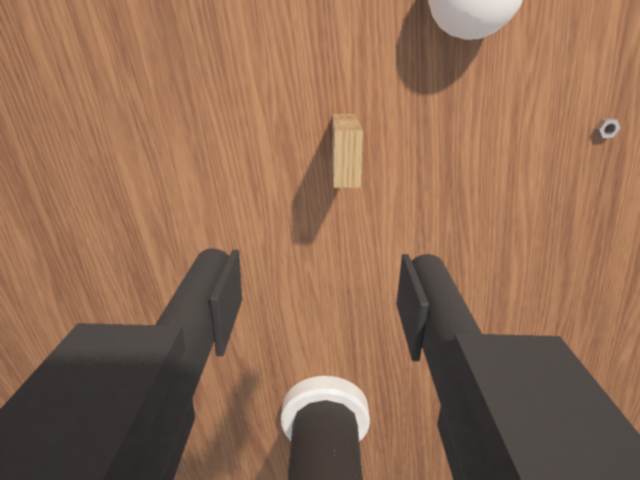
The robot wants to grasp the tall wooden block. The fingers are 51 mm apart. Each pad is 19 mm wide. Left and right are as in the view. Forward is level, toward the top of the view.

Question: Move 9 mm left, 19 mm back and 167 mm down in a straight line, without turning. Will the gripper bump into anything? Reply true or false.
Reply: true
